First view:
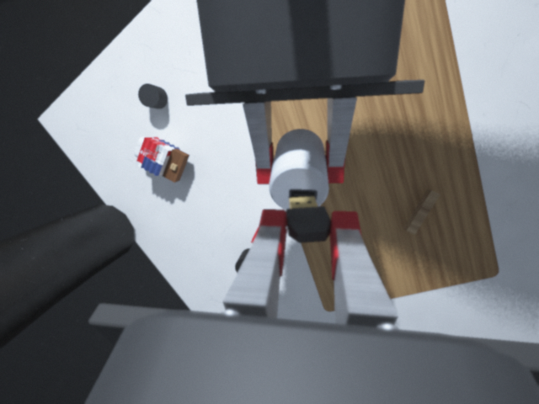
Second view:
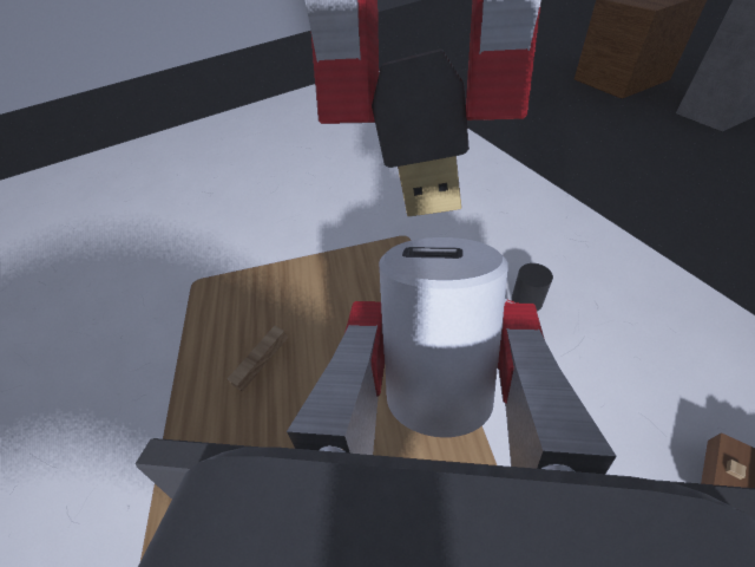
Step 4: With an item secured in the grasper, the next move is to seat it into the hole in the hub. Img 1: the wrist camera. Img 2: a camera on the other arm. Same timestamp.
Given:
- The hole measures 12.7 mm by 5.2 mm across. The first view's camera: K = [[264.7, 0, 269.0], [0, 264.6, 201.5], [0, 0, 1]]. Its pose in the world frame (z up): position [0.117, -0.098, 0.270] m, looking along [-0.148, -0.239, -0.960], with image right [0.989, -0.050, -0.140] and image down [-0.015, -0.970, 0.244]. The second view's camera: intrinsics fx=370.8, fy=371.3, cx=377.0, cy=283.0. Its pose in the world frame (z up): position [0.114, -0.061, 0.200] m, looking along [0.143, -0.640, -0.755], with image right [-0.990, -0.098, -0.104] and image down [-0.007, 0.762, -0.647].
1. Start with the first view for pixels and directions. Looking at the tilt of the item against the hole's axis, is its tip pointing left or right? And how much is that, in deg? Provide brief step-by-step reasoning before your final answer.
Tip at (301, 201)
20 mm back along its center line: (308, 223)
If it were straight, that would be at (301, 230)
The difference has a component of 6.8 px right
At about 2.45 px/mm, that's 6.8 / 2.45 = 2.8 mm
Its tail end leans asin(2.8 / 20) = 8° that way, so its tip points left
Final answer: Left, 8°
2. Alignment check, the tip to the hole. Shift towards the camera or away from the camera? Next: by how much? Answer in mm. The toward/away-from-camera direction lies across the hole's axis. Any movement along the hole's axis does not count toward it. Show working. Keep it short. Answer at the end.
The first view: tip at (301, 201), hole at (302, 195)
The second view: tip at (434, 209), hole at (432, 252)
Let g be the gap along the axis, d the offset away from the first view's camera, and s the offset to the right in the first view
s ≈ -0.5 mm
In the first view it looks 3.0 mm out along the axis: 0.6 g + 0.8 d = 3.0
In the second view it looks 9.7 mm out along the axis: 0.93 g + 0.36 d + 0.01 s = 9.7
Solving: g = 12.7 mm, d = -5.7 mm
Final answer: Away, 5.7 mm
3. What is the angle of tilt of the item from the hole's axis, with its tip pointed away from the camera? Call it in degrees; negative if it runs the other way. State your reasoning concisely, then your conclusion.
If it were straight, the item would be seen about 38° from end-on
It's seen about 28° from end-on
Its tail end leans 38 - 28 = 10° towards the camera, so its tip points away from the camera
Final answer: 10
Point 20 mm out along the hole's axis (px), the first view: (302, 220)
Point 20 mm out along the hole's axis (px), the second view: (433, 170)
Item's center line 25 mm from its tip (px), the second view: (415, 87)
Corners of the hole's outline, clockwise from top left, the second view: (408, 248), (458, 249), (458, 257), (406, 255)
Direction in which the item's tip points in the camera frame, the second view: [0.22, 0.80, 0.56]
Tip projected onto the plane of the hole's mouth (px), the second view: (433, 260)
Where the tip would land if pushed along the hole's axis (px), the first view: (302, 186)
